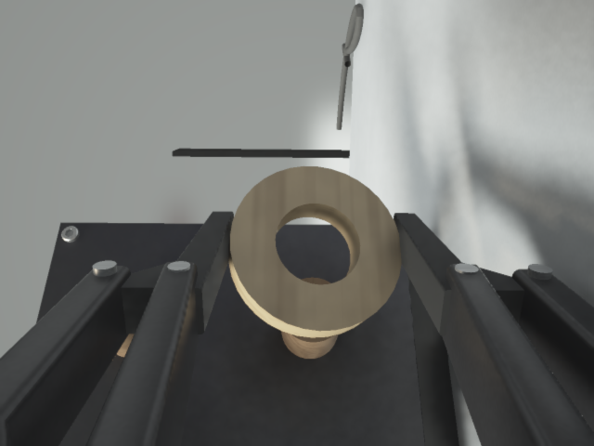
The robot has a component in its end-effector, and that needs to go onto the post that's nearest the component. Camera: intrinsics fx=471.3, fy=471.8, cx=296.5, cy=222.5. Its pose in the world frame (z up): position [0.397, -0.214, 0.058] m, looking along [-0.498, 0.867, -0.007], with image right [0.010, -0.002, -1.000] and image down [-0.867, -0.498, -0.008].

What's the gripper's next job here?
Tilt the component's back end 10° left, pivoting on its leading end. Move the component 2 mm right and 13 mm to the near side. Then guide it straight on.

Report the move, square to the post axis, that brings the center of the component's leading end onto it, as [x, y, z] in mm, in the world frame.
[-7.7, -11.1, -0.8]

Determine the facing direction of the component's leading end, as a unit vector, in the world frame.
[-0.79, 0.58, 0.17]

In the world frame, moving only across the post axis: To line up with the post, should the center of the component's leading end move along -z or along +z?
-z
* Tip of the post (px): [312, 309]
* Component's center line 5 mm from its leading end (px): [314, 248]
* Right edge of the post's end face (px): [345, 313]
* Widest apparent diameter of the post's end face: 66 px
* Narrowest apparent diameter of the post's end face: 64 px
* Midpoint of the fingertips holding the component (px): [313, 228]
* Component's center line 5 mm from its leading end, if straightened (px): [311, 247]
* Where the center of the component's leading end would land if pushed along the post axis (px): [309, 266]
